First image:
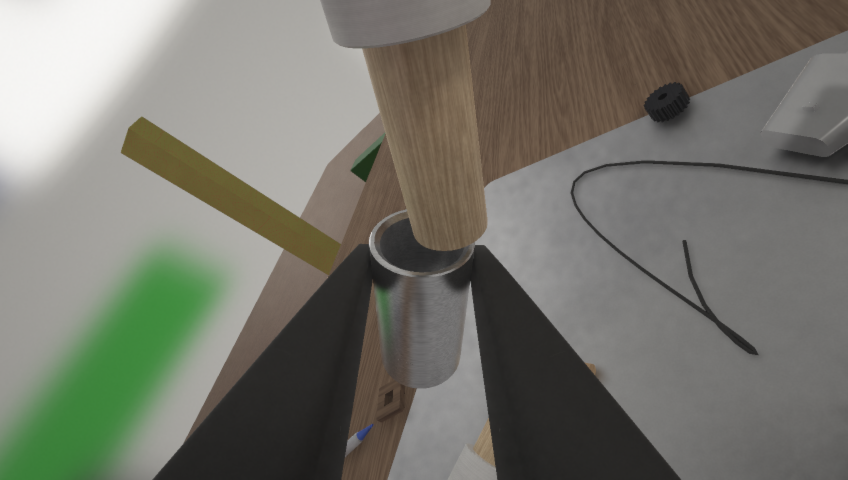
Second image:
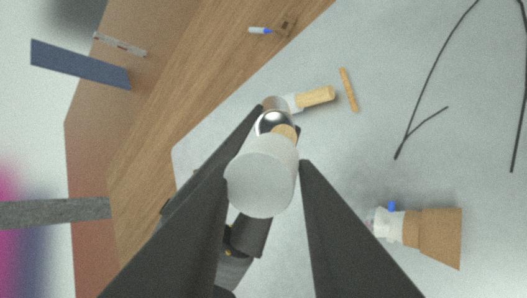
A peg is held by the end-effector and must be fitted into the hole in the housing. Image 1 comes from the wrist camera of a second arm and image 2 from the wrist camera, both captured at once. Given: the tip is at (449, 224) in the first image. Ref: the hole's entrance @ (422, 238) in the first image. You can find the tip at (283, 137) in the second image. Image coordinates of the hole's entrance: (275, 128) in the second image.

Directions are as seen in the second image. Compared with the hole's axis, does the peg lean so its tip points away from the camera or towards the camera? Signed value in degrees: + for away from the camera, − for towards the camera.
+7
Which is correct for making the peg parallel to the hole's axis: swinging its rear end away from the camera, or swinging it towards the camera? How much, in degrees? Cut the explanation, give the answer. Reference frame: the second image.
away, 7°
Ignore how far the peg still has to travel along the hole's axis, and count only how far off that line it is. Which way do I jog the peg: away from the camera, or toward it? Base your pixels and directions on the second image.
toward
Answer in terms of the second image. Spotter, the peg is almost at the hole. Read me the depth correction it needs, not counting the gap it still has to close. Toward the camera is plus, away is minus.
+6 mm
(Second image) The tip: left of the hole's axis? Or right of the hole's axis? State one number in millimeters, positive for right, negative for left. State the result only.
+5
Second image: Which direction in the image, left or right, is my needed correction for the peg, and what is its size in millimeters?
Left, 5 mm
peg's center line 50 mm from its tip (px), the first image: (411, 26)
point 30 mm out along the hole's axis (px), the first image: (423, 142)
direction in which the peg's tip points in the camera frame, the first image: [0.19, 0.74, 0.64]
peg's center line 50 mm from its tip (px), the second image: (272, 158)
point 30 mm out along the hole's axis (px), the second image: (276, 142)
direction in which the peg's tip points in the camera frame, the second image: [0.20, -0.28, 0.94]
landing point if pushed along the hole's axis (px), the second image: (282, 135)
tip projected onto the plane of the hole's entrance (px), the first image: (448, 242)
